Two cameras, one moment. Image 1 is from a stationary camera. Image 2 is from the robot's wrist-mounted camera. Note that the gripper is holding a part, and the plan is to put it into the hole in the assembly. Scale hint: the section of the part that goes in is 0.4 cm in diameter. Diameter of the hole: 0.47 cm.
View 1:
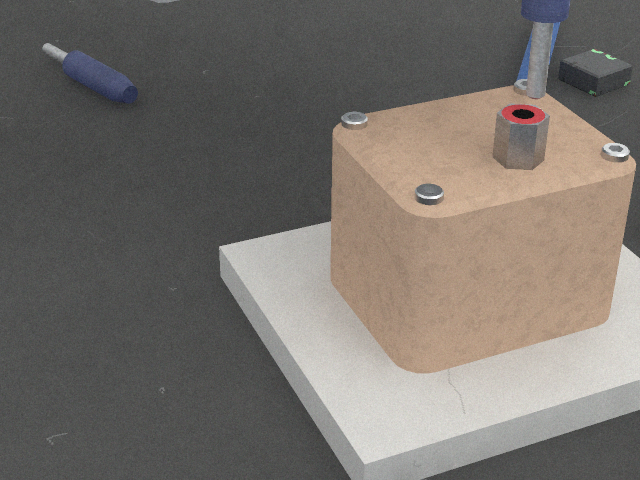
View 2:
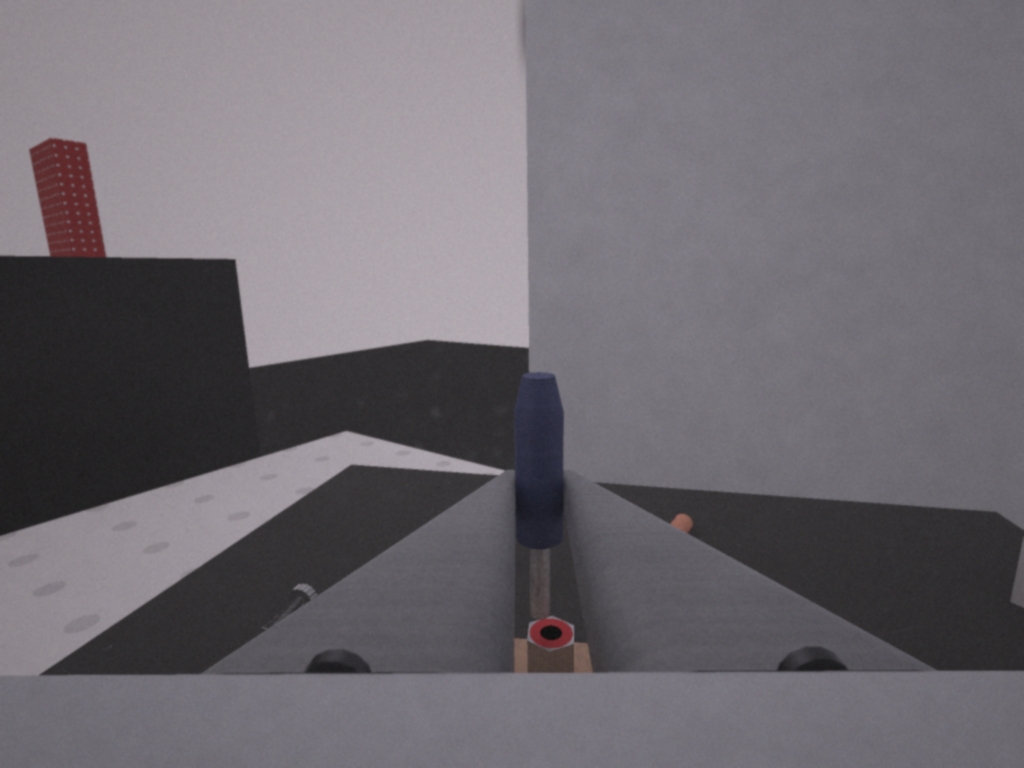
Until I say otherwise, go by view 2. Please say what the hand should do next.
Move the part 2.3 mm to the right. Then guide it straight in.
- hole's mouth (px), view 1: (523, 114)
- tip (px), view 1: (535, 96)
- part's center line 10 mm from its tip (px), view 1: (540, 51)
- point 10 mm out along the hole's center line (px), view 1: (528, 70)
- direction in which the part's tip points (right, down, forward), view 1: [0.00, 0.84, 0.54]
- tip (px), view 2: (540, 615)
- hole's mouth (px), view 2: (551, 632)
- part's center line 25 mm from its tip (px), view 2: (539, 504)
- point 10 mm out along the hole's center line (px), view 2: (551, 590)
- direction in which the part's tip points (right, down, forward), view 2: [0.02, 0.98, 0.22]
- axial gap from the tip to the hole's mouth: 3.7 mm
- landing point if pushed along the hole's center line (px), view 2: (540, 631)
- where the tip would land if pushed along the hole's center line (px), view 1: (533, 112)

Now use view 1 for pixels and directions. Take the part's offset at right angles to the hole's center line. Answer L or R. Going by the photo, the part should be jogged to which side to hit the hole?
L

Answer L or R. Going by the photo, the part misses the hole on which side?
R
